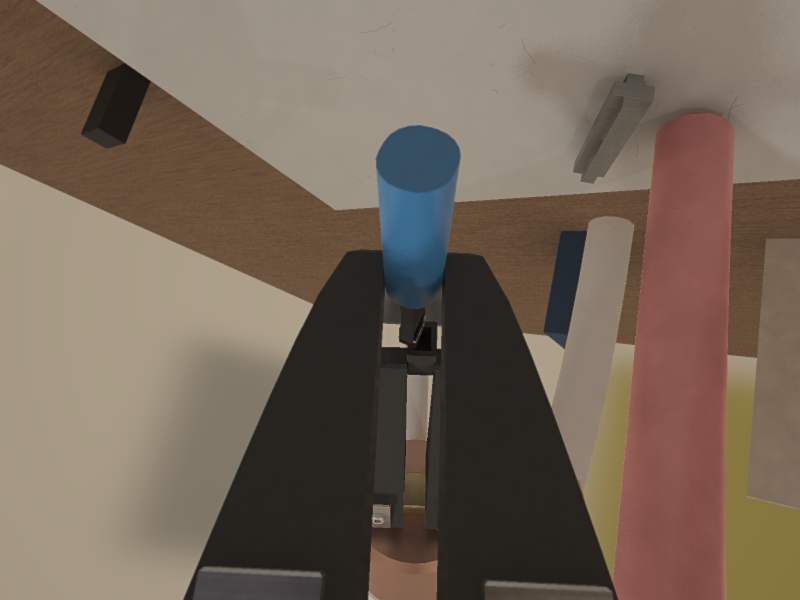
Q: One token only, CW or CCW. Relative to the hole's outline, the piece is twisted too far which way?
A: CW
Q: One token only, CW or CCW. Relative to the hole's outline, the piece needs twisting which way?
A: CCW
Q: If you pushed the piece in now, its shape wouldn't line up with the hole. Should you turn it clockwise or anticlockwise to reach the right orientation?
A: Turn it anticlockwise.
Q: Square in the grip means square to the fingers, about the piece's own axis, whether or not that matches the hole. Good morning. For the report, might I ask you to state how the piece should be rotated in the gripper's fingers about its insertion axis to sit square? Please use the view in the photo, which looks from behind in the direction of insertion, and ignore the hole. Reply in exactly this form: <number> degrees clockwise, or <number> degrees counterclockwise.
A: 20.8 degrees counterclockwise
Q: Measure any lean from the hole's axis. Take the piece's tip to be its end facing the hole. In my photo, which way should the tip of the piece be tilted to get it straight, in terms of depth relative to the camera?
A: Away from the camera
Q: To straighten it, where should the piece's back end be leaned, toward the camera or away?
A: It should be leaned toward the camera.
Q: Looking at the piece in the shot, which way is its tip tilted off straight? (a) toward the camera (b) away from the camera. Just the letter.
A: a
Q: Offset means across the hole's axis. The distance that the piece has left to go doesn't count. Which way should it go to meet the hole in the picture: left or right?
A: Right
